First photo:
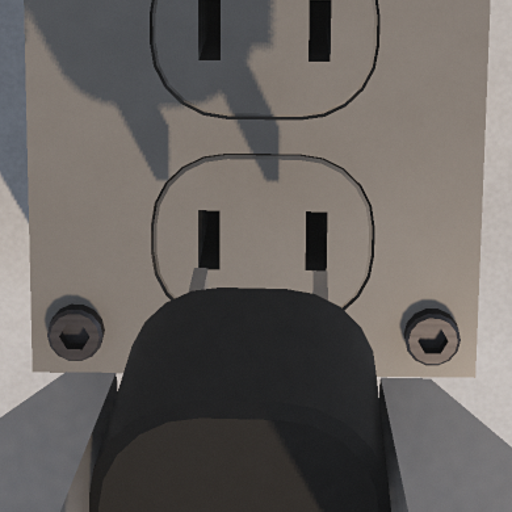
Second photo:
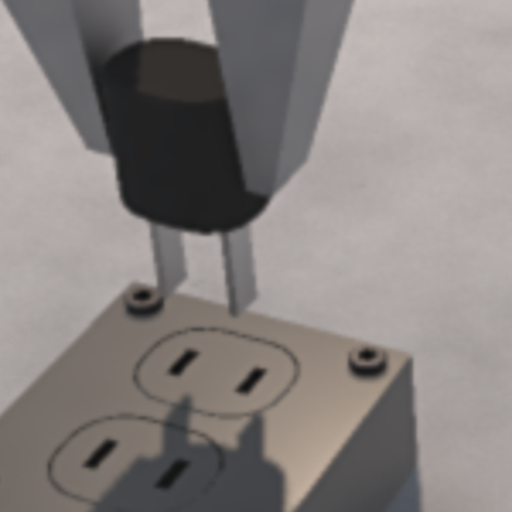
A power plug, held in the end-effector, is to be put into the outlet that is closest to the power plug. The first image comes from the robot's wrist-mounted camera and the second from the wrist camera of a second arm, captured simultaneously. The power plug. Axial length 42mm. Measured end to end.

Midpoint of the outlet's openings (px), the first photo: [262, 240]
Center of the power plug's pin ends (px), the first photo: [260, 295]
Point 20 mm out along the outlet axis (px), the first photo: [258, 308]
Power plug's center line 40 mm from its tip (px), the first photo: [240, 505]
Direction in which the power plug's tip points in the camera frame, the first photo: [0.01, -0.18, 0.98]
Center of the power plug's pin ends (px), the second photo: [208, 298]
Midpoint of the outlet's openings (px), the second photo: [217, 371]
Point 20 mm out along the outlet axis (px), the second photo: [202, 274]
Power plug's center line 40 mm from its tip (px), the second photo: [181, 81]
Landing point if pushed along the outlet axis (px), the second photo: [219, 368]
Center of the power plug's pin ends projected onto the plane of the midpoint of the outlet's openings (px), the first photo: [263, 247]
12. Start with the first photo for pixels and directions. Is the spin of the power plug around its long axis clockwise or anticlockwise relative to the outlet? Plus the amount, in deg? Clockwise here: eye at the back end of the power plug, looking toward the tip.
0°
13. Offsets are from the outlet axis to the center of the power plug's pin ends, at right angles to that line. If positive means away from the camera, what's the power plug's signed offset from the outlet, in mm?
+1 mm
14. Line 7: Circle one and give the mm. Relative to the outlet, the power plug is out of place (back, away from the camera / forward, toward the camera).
Back, away from the camera, 1 mm
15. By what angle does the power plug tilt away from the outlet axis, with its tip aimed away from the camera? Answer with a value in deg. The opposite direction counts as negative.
-1
